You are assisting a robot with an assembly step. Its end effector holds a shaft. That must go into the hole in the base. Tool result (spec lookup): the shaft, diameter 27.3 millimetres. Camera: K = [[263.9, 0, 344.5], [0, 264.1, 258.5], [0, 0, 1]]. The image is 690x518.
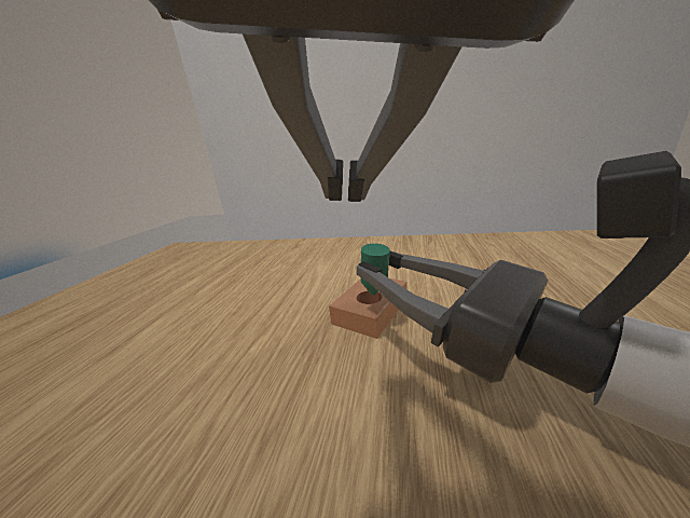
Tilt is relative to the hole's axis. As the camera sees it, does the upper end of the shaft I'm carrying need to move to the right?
No

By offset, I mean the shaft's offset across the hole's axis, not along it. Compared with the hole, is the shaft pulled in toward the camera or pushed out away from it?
Pulled in

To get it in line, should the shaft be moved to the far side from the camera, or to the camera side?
To the far side from the camera, 4 mm.

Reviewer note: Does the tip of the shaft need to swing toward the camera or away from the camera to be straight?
The tip needs to swing 6° toward the camera.

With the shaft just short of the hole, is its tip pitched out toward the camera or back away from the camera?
Back away from the camera

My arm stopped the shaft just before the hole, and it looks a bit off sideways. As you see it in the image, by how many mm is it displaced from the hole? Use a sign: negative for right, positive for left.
-4 mm

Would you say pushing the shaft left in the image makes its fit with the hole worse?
No
